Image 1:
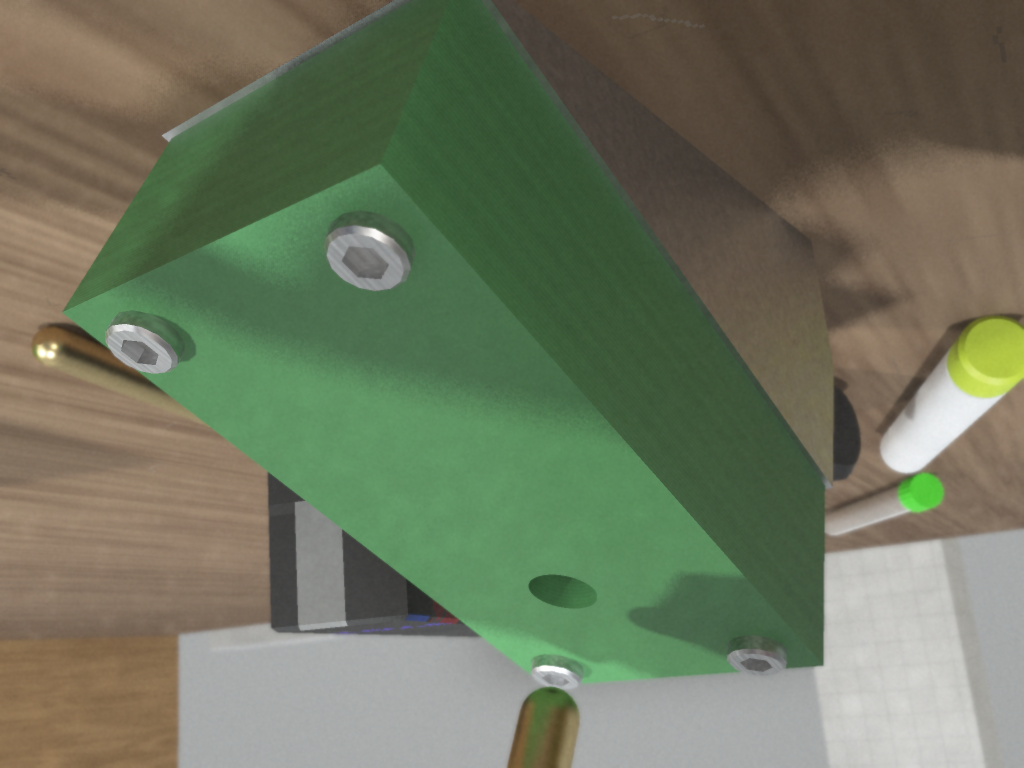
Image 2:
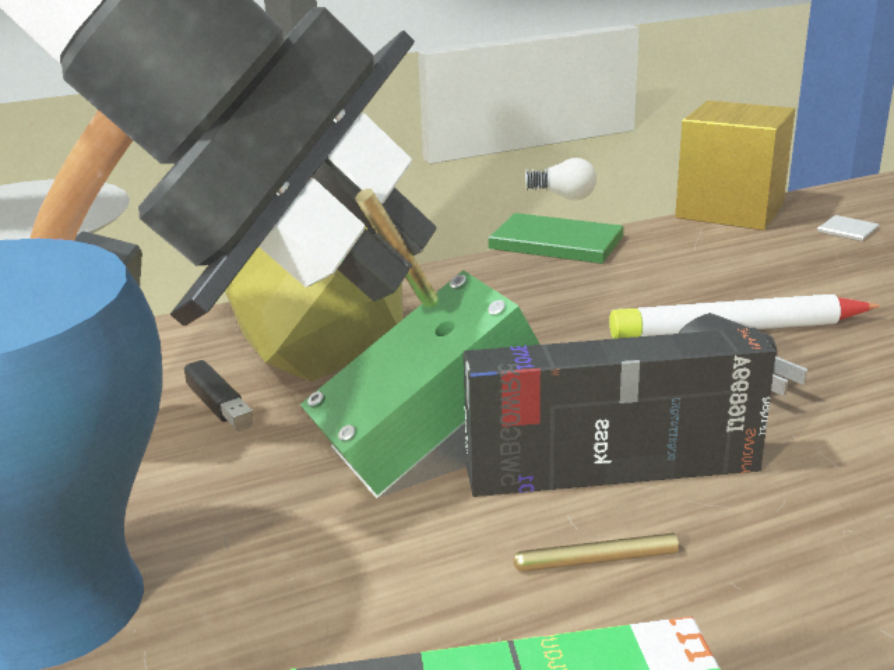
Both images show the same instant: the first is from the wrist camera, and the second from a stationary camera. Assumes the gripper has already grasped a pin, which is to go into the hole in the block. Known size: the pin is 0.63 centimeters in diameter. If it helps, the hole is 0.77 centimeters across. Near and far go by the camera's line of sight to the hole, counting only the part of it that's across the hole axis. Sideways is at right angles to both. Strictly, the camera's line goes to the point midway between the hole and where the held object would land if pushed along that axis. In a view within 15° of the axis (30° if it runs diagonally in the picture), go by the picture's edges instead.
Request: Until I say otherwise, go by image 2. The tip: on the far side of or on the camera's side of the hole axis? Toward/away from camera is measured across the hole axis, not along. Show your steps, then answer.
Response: Image 2: tip at (433, 305), hole at (444, 328)
Image 1: tip at (555, 689), hole at (562, 591)
Let g be the gap along the axis, d the offset away from image 2's camera, and s the offset to the right in image 2
s ≈ 1.0 mm
In image 2 it looks 9.1 mm out along the axis: 0.81 g + 0.59 d = 9.1
In image 1 it looks 1.1 mm across the axis (right is positive): 0.91 d + 0.42 s = 1.1
Solving: g = 10.7 mm, d = 0.7 mm
Final answer: Far side

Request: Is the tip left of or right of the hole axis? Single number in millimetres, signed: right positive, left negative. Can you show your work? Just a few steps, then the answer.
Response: Tip at (433, 305), hole at (444, 328)
Gap along the axis ≈ 10.8 mm
Pushed straight in, it lands at (446, 326)
Its miss has a component of 2.7 px right
Scale that way ≈ 2.83 px/mm
Offset = 2.7 / 2.83 = 1.0 mm
Final answer: 1.0

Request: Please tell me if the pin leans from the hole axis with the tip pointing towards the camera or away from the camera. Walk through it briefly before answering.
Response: Tip at (433, 305)
50 mm back along its center line: (366, 198)
If it were straight, that would be at (364, 196)
The difference has a component of 3.1 px towards the camera
At about 1.49 px/mm, that's 3.1 / 1.49 = 2.1 mm
Its back end leans asin(2.1 / 50) = 2° that way, so its tip points away from the camera
Final answer: Away

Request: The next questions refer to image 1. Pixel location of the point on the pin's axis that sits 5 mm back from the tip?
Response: (545, 736)

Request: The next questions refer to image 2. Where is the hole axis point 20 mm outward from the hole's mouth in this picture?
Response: (419, 288)

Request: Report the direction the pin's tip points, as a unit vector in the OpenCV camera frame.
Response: [0.42, 0.65, 0.63]

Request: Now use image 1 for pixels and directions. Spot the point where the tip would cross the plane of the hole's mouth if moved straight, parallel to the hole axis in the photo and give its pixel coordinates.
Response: (571, 596)

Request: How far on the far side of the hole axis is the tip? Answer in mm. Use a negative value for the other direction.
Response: 0.6

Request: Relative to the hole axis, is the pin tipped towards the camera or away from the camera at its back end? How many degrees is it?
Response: Away, 1 degree
